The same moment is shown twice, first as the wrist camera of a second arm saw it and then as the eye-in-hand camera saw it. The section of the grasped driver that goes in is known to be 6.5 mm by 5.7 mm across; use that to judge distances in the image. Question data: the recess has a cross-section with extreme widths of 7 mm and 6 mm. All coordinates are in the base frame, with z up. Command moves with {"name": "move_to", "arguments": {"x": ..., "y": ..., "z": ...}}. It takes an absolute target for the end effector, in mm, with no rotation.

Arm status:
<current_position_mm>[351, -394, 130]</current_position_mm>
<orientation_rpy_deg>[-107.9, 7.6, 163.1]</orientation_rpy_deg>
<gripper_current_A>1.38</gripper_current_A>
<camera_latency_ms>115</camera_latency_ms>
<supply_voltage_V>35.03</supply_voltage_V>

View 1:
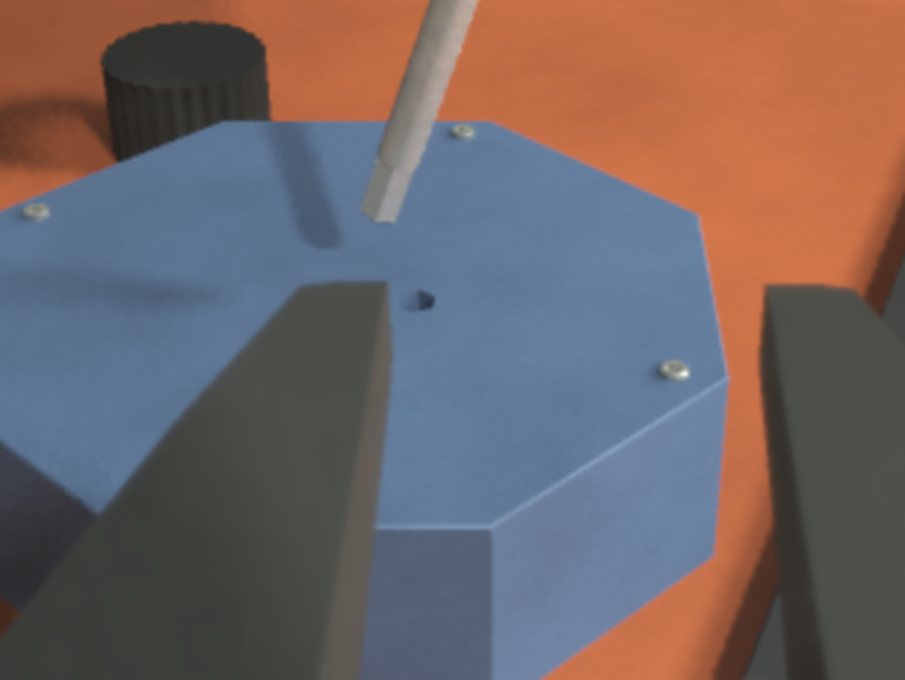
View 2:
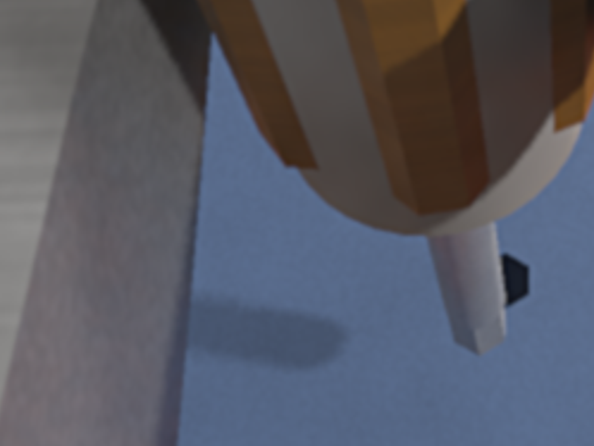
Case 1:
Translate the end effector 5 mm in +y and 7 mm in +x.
{"name": "move_to", "arguments": {"x": 358, "y": -389, "z": 130}}
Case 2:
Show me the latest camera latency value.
115 ms
